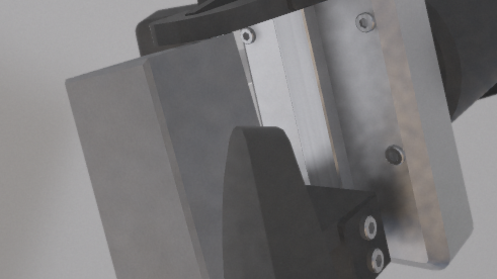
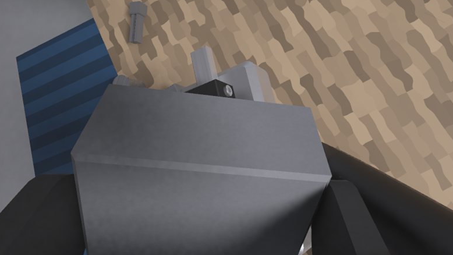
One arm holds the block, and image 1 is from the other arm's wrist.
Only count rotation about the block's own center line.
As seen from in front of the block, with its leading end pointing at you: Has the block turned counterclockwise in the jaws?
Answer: yes
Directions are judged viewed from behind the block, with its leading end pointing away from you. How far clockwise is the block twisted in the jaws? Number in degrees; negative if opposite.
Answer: 6
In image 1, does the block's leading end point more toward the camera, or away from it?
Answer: toward
